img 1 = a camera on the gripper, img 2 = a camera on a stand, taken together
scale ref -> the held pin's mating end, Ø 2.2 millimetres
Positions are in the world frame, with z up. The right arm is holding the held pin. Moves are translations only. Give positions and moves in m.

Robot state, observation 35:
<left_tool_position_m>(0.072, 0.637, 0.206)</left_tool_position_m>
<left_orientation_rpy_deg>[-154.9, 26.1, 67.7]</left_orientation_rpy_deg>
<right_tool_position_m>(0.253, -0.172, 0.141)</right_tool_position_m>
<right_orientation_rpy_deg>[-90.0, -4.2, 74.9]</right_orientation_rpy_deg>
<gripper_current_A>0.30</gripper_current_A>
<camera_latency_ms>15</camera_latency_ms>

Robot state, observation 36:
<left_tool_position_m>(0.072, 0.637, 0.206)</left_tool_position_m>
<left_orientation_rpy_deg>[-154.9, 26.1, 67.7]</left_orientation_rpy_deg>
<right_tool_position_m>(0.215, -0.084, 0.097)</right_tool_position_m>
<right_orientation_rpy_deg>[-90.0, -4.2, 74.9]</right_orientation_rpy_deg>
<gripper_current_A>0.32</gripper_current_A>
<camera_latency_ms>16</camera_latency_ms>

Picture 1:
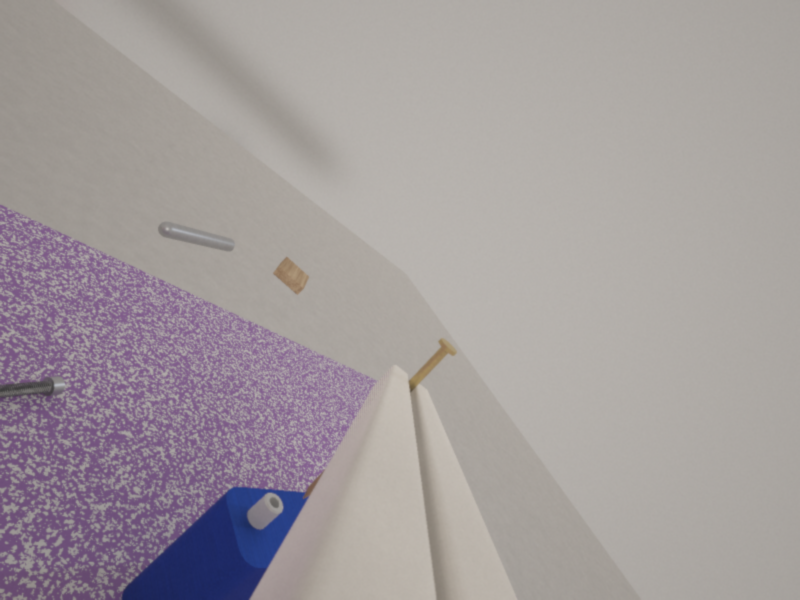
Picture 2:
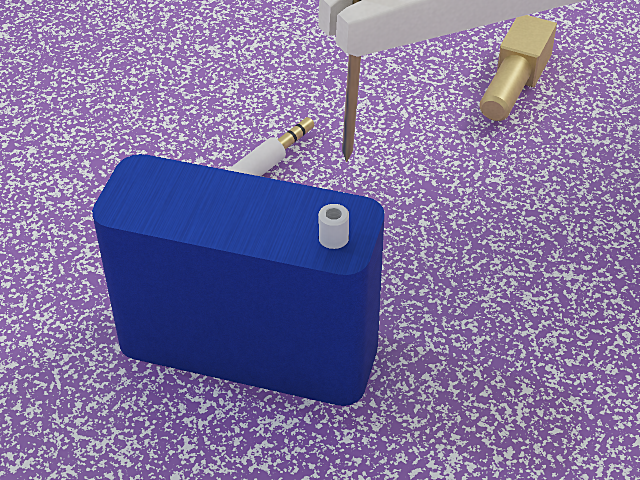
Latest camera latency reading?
16 ms
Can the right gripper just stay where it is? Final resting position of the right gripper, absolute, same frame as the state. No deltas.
(0.215, -0.084, 0.097)
